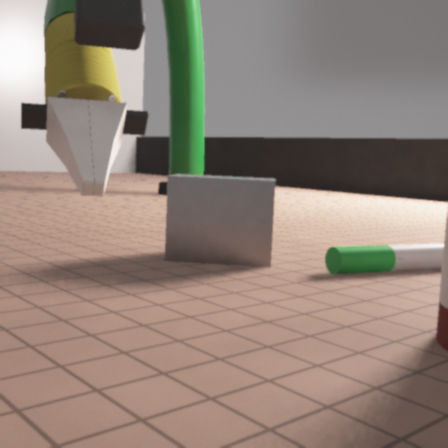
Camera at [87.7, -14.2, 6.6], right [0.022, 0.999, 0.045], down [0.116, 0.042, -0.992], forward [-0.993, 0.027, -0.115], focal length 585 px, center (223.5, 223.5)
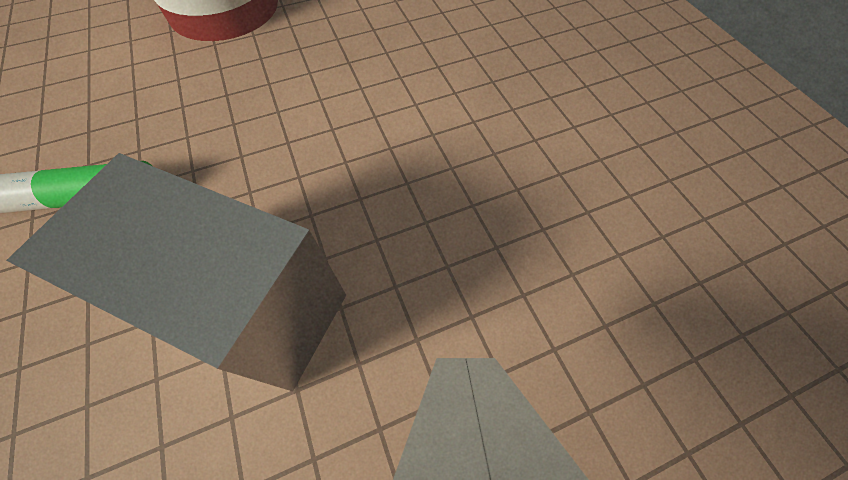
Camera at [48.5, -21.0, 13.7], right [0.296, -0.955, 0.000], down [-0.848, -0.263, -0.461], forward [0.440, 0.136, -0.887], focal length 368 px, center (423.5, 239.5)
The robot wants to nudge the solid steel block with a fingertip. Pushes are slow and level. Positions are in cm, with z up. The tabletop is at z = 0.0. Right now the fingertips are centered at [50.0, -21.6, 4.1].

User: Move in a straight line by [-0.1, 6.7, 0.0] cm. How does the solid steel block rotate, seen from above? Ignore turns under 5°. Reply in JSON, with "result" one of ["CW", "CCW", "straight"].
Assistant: {"result": "CW"}

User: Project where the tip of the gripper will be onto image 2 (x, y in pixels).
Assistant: [220, 303]

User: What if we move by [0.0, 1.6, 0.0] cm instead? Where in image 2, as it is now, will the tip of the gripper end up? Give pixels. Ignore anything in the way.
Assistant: [404, 356]

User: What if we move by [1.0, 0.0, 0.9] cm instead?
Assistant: [478, 327]

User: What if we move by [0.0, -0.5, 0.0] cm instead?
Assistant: [485, 383]

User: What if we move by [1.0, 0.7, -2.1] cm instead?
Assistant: [443, 346]

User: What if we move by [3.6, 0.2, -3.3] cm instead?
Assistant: [474, 287]
